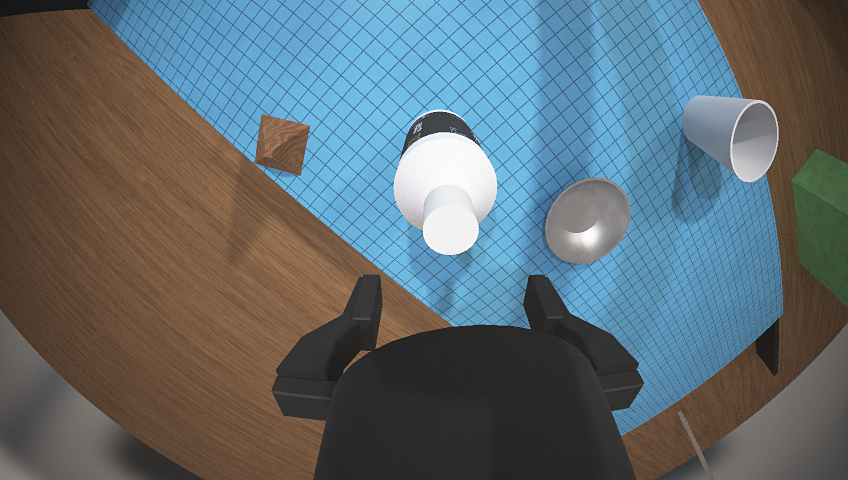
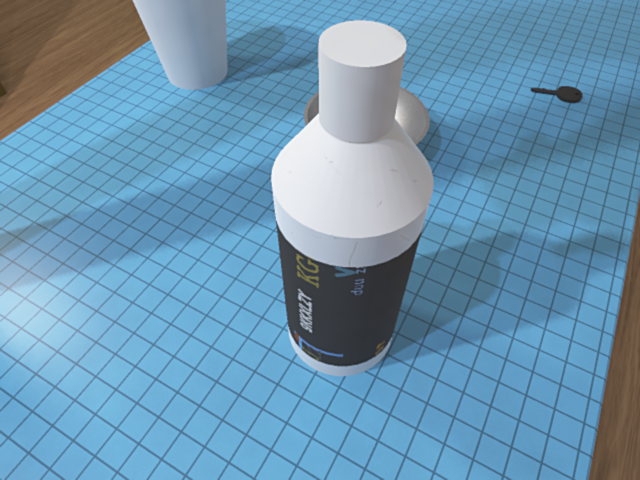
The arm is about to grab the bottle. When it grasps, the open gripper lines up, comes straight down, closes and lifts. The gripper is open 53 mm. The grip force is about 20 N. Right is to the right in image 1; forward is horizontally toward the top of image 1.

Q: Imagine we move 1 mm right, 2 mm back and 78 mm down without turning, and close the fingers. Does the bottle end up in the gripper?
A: Yes.

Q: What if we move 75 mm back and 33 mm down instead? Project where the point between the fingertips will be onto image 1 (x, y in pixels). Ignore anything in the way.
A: (444, 360)

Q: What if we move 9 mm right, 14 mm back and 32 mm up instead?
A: (485, 384)

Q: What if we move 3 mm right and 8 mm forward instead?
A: (463, 272)

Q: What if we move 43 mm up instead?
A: (463, 385)
